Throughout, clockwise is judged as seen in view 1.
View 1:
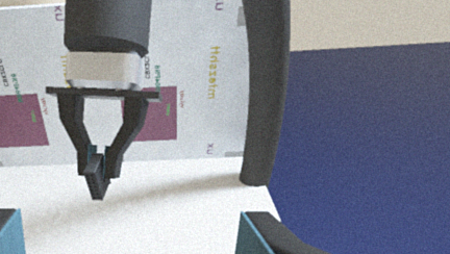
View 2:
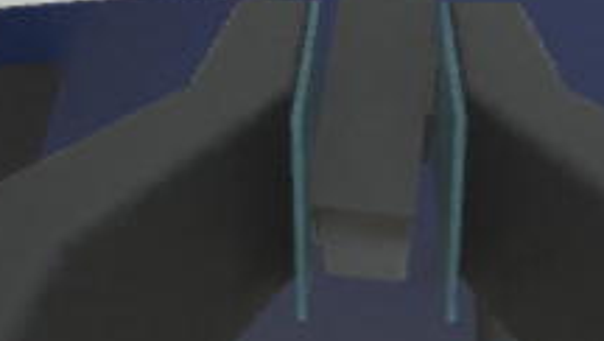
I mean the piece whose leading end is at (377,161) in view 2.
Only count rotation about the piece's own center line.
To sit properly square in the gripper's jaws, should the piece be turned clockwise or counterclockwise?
clockwise
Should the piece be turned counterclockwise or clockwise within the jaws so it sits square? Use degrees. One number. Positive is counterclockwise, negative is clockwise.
-6
